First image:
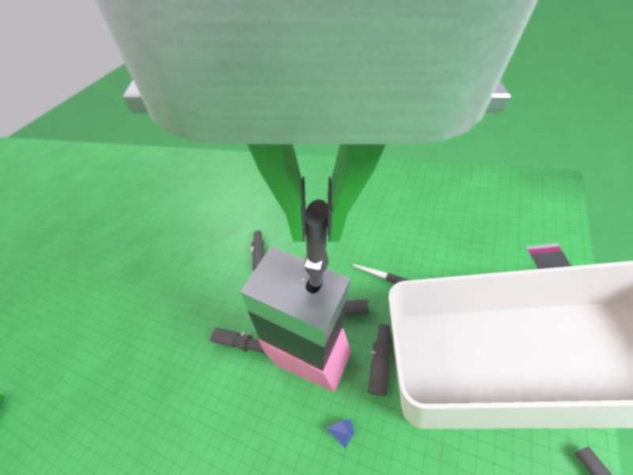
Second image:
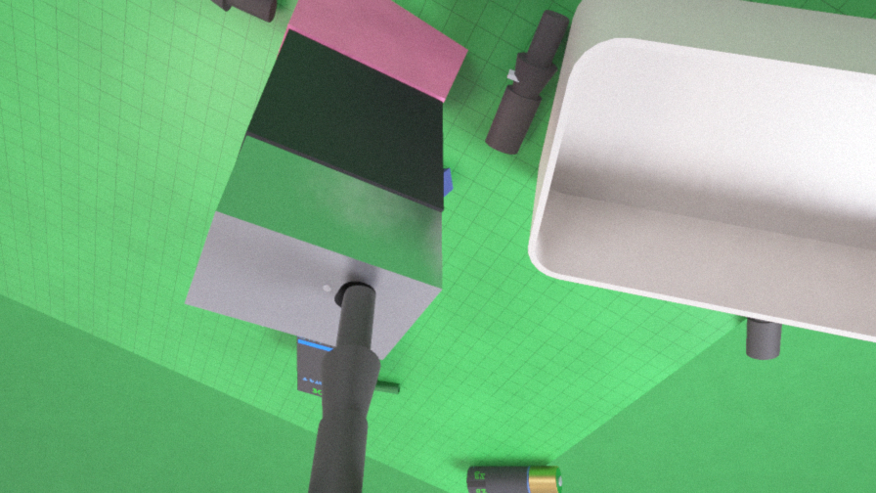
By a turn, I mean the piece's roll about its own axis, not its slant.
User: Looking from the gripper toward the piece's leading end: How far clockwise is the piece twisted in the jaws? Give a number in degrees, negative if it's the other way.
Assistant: 13
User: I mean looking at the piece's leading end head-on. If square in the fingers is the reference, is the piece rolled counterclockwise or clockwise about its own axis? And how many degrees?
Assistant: Counterclockwise, 13°
